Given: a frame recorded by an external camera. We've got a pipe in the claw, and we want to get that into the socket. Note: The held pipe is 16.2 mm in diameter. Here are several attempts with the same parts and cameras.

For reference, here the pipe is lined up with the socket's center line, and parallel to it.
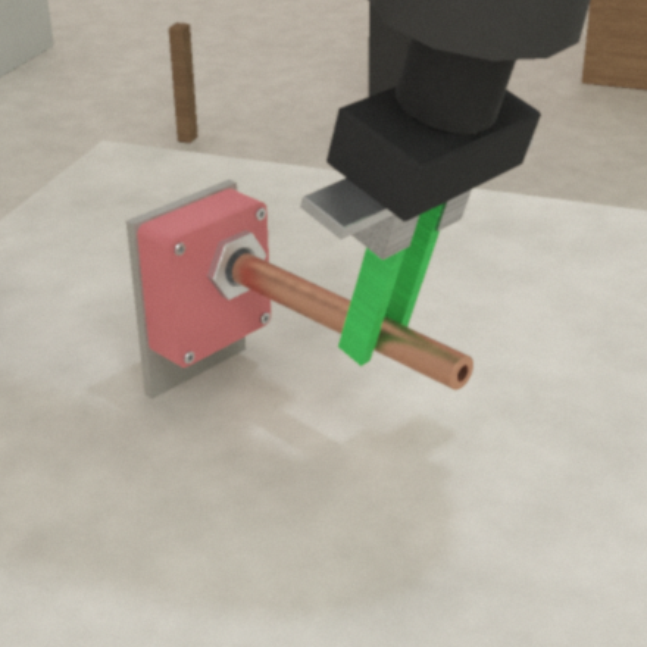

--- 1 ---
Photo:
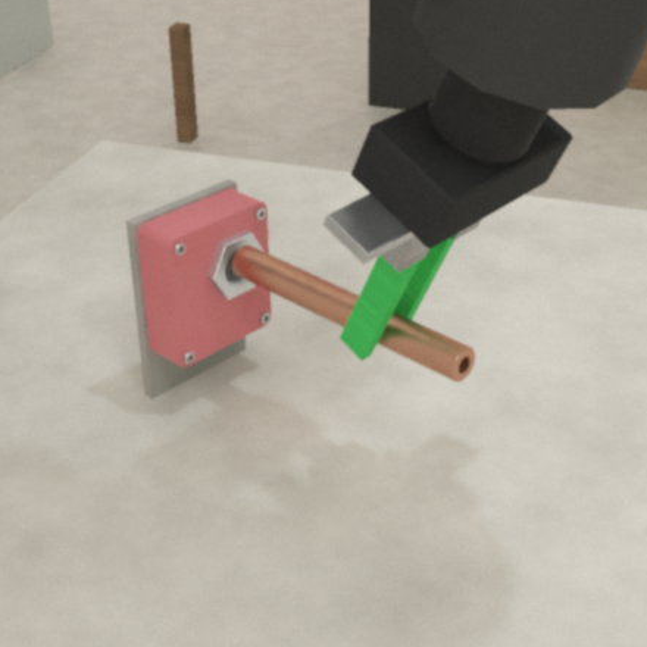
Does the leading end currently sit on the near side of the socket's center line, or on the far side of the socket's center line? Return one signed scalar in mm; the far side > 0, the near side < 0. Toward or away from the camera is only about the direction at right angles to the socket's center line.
-4
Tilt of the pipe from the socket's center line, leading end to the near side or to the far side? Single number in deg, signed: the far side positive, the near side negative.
0
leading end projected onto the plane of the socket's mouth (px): (238, 258)

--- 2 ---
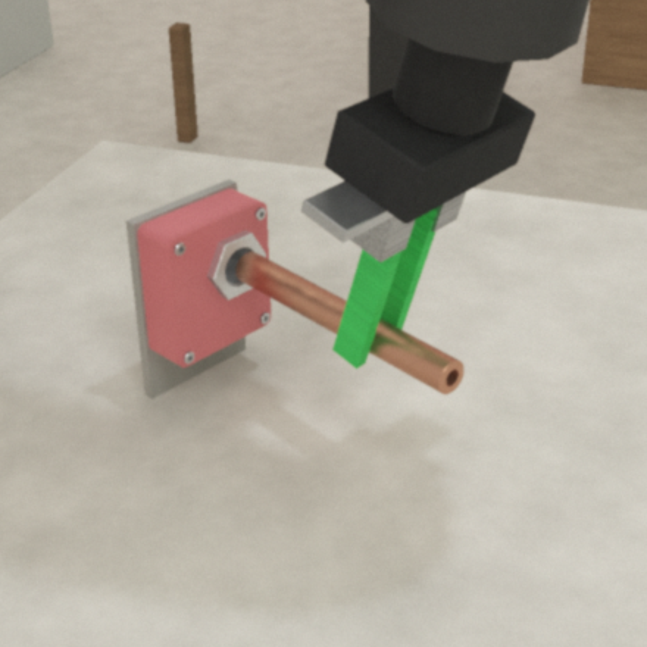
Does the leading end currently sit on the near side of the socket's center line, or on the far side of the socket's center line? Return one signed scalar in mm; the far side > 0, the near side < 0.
4
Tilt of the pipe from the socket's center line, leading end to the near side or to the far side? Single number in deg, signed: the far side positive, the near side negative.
3
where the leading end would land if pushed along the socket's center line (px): (246, 266)

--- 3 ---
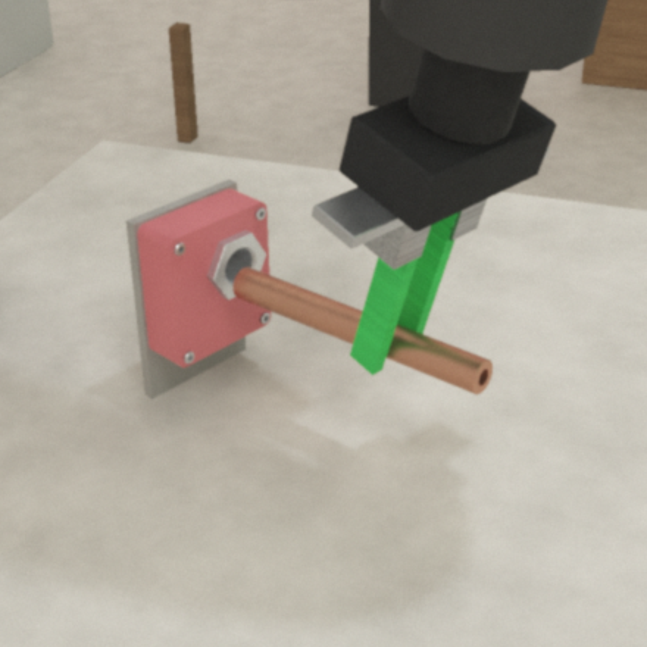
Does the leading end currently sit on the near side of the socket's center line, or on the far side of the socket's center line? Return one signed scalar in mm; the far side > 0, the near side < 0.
-4
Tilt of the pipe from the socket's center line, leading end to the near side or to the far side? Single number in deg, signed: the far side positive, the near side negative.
-4
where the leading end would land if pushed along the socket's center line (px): (230, 276)

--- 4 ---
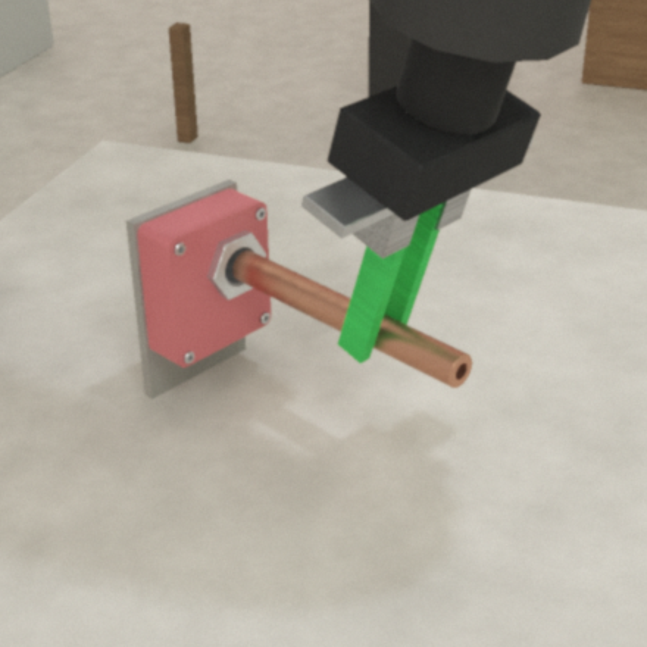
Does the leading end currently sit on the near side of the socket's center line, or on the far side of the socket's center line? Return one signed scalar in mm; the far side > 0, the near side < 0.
2
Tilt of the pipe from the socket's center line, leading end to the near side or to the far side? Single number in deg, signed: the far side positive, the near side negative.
0
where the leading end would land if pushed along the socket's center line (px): (244, 265)

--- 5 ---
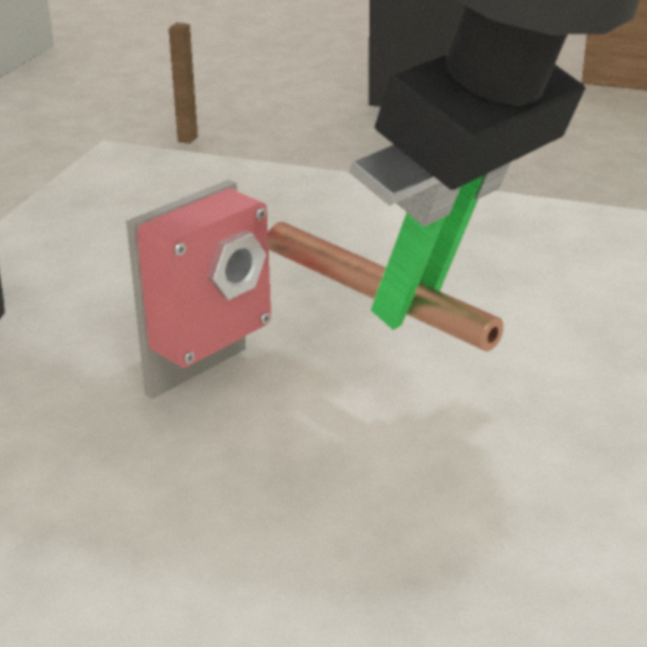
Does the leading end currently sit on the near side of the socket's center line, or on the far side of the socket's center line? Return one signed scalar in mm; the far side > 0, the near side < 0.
13
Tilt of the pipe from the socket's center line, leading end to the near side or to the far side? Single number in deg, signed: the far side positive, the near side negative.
1
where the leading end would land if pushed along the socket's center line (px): (274, 235)

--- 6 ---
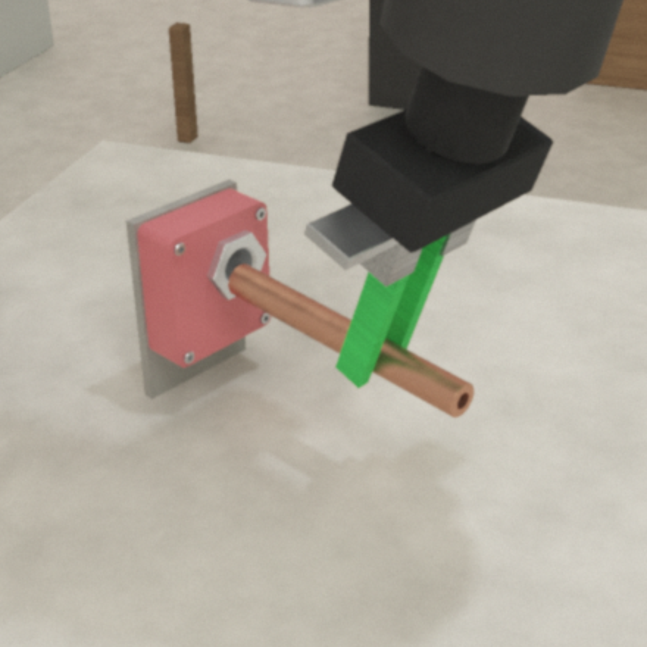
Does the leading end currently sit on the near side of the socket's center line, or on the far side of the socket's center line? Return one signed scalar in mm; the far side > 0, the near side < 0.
-10
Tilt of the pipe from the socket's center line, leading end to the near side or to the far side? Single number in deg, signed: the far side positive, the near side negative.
-2
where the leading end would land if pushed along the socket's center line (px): (223, 271)

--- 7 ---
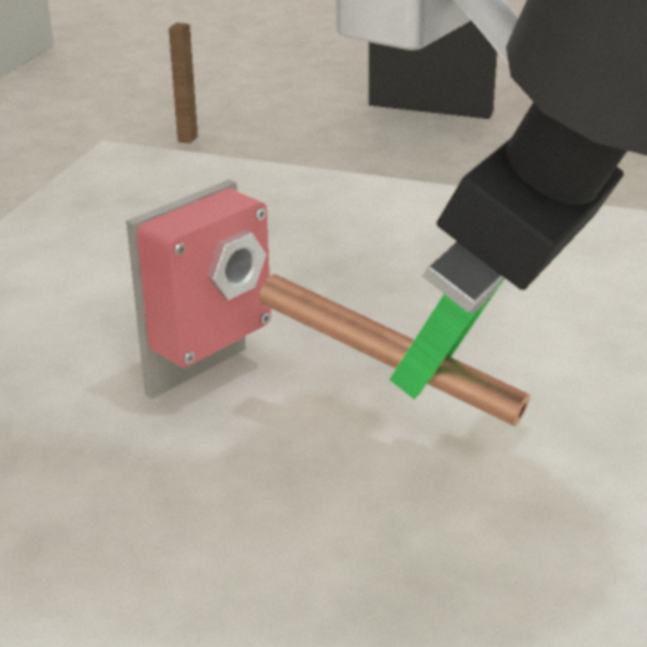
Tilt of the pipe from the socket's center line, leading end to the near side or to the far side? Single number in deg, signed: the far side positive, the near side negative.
-15
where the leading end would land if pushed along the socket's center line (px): (237, 274)
